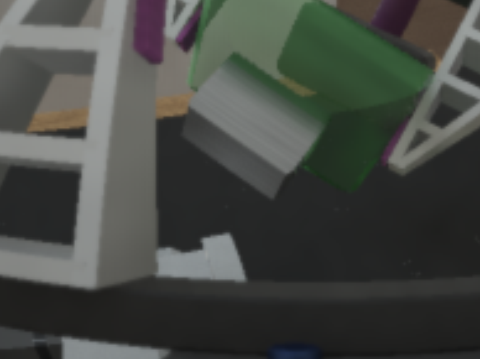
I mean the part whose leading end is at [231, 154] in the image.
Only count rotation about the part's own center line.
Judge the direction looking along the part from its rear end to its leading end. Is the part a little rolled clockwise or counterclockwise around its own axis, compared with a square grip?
Counterclockwise
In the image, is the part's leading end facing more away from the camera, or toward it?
Toward
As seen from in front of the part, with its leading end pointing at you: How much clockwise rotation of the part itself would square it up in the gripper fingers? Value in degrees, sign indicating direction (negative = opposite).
-11
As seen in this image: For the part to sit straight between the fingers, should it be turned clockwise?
No
